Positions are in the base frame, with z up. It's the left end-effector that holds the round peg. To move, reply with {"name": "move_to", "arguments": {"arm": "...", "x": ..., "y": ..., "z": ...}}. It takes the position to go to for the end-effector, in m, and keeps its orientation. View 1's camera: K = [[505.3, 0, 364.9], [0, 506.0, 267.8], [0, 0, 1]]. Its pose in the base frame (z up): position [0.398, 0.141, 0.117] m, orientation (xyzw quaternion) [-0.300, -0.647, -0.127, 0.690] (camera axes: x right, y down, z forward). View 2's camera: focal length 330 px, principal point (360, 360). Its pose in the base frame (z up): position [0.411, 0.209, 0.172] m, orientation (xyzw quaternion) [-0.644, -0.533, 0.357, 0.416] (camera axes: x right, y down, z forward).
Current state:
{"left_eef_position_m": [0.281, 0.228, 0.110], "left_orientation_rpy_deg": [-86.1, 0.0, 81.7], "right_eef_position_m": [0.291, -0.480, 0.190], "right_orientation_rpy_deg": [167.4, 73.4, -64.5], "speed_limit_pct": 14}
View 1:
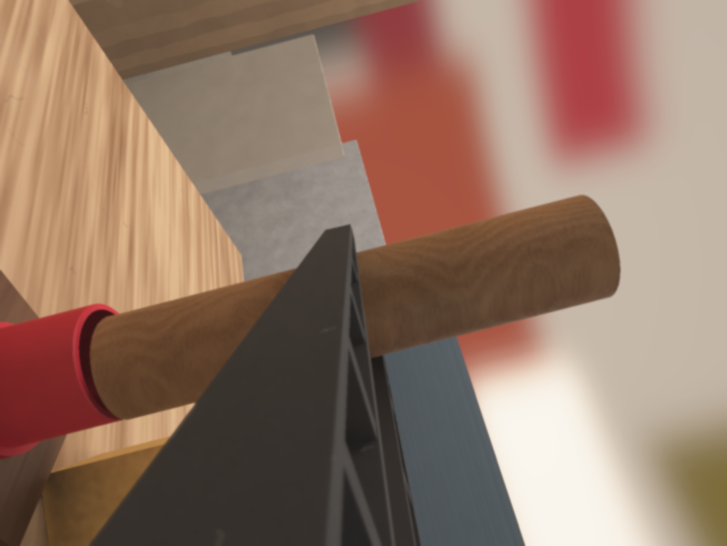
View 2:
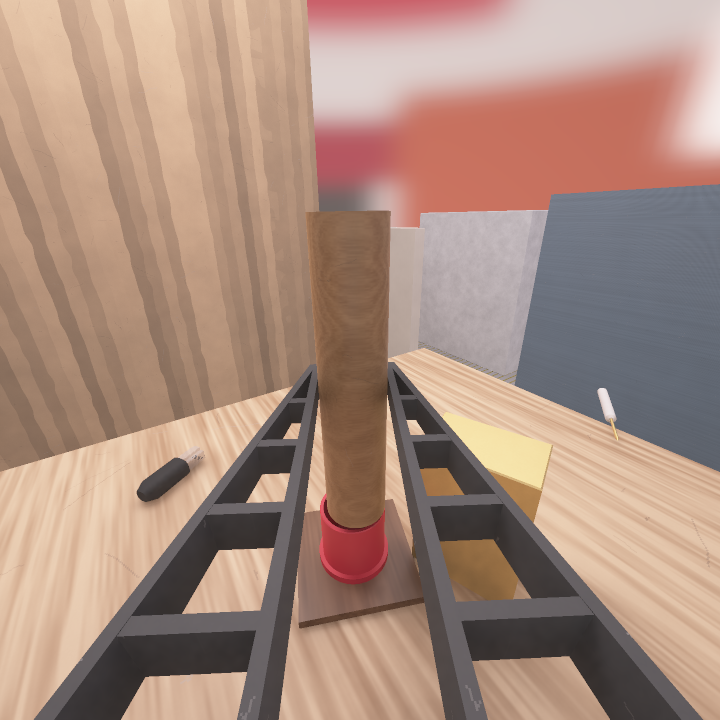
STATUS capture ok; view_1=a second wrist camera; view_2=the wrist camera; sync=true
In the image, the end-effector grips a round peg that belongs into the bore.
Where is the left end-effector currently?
[0.281, 0.228, 0.110]
